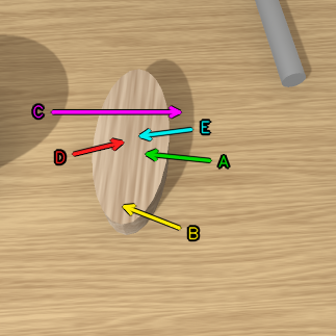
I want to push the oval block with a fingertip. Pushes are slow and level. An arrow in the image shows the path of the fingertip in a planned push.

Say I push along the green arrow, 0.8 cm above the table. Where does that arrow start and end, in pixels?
From [209, 160] to [147, 154]

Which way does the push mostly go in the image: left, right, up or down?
left

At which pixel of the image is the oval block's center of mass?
[133, 148]

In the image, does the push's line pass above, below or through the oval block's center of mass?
Through it

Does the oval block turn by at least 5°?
No.
